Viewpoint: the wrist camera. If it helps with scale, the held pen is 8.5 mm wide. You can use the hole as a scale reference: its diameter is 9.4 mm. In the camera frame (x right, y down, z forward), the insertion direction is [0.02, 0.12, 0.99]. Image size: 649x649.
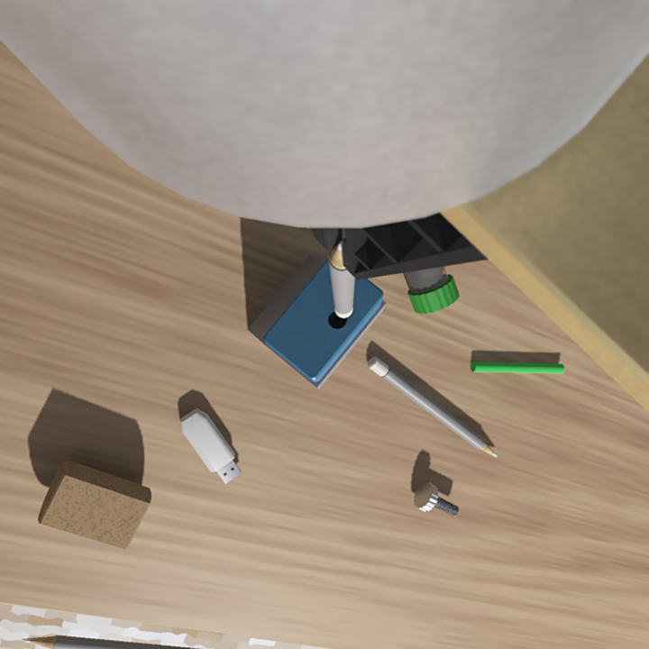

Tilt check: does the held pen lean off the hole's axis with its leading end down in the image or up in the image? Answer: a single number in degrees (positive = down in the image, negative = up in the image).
0
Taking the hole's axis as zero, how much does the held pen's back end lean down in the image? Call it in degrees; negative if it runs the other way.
0
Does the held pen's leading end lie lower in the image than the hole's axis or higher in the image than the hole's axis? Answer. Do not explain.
Higher
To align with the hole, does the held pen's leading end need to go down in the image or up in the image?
Down
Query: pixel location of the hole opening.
(337, 319)
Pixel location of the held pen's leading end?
(343, 309)
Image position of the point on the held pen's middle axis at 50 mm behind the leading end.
(343, 290)
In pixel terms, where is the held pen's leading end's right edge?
(350, 308)
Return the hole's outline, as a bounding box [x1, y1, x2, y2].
[327, 310, 346, 329]
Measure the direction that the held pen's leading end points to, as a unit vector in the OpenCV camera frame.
[0.02, 0.12, 0.99]
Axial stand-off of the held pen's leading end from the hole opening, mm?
Hard to tell from nearly end-on: about 6 to 38 mm. A look from the side would settle it.
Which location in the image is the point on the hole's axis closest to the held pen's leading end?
(337, 316)
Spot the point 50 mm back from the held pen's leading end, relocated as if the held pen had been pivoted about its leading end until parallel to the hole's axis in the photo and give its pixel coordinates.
(343, 290)
